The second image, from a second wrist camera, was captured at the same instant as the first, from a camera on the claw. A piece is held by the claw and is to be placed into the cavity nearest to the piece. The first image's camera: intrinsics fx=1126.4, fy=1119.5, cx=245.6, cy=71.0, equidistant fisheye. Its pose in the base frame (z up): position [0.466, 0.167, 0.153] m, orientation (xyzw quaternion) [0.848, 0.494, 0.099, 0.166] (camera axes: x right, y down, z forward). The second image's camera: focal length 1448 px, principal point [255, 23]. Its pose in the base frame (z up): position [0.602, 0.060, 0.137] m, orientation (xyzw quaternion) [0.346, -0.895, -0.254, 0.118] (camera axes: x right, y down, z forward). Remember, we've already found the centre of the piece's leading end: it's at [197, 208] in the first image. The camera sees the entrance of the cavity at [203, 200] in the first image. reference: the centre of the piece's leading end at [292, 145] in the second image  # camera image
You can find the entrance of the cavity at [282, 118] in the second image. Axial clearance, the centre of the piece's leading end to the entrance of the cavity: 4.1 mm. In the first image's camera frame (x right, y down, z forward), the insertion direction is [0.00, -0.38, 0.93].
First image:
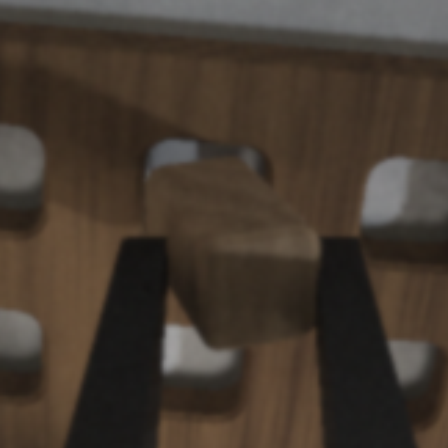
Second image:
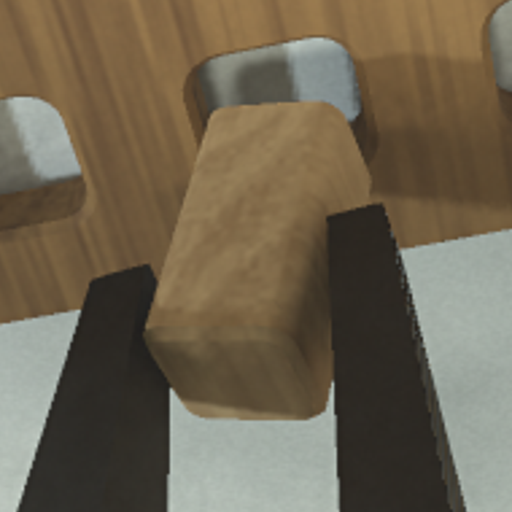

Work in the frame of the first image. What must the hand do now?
Swing the piece's rear end 17° left and 10° away from the camera, pivoting on its tip. Twist it 5° clockwise, as seen from its rear end. Then slide it straight in.
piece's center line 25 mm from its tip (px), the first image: [251, 278]
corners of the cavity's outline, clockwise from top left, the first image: [145, 141], [270, 151], [257, 256], [139, 246]
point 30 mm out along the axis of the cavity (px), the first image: [196, 318]
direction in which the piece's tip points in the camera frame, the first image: [-0.30, -0.23, 0.93]
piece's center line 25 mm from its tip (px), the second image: [242, 343]
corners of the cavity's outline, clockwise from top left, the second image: [184, 68], [347, 36], [375, 165], [221, 194]
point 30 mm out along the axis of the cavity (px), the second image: [298, 312]
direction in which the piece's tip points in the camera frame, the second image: [0.21, -0.70, 0.69]
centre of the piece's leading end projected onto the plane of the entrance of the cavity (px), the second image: [290, 122]
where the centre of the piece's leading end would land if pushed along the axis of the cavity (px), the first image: [198, 195]
